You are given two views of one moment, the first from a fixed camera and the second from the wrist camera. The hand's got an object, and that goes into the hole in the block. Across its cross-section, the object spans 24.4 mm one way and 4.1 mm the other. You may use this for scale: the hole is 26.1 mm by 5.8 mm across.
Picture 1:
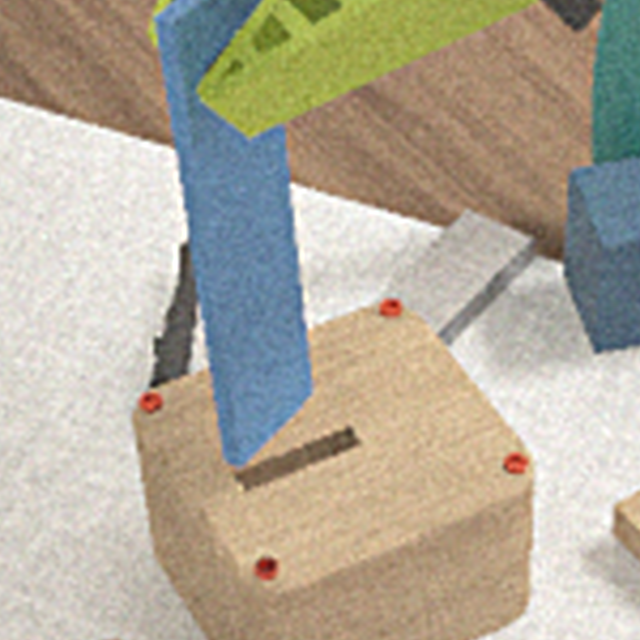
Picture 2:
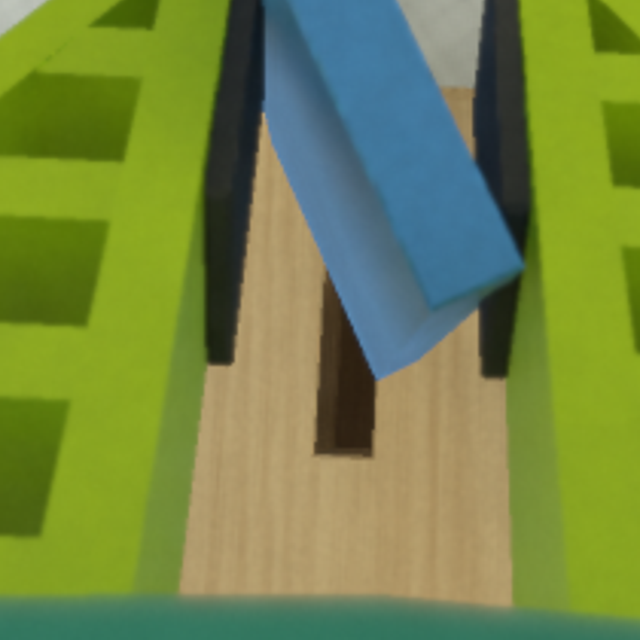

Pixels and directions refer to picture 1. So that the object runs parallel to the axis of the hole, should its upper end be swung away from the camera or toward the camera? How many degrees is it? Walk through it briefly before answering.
If it were straight, the object would be seen about 45° from end-on
It's seen about 47° from end-on
Its upper end leans 47 - 45 = 2° away from the camera, so its bottom points toward the camera
Final answer: 2° toward
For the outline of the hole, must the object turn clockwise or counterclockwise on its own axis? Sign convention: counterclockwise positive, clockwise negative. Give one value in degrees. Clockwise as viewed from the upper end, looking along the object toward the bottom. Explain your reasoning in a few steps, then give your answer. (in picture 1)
Across its bottom, its midline runs from x=260, y=424 to x=278, y=431
Matched to the hole, that would run from x=264, y=421 to x=274, y=434
So it's rolled about 28° counterclockwise
Final answer: -28
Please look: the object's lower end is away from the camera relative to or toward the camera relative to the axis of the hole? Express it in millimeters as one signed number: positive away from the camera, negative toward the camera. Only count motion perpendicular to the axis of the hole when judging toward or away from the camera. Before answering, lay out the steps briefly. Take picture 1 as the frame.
Bottom at x=269, y=427, hole at x=297, y=457
Gap along the axis ≈ 11.7 mm
Pushed straight in, it lands at x=273, y=469
Its miss has a component of 10.0 px toward the camera
Scale that way ≈ 3.65 px/mm
Offset = 10.0 / 3.65 = 2.7 mm
Final answer: -2.7
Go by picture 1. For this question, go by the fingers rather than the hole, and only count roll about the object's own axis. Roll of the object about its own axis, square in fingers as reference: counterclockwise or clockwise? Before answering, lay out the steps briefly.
Across its bottom, its midline runs from x=260, y=424 to x=278, y=431
Square in the fingers, that would run from x=264, y=421 to x=274, y=434
So it's rolled about 28° counterclockwise
Final answer: Counterclockwise
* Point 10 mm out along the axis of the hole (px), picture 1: x=295, y=422
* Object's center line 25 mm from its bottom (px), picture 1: x=256, y=328
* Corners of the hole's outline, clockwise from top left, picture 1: x=232, y=472, x=348, y=425, x=362, y=443, x=245, y=491
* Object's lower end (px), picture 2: x=342, y=250
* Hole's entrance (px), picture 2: x=350, y=319
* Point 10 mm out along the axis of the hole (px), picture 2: x=345, y=313
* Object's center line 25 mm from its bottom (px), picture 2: x=343, y=219
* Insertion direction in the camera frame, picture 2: [0.02, 0.30, 0.95]
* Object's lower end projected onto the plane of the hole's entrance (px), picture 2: x=348, y=261
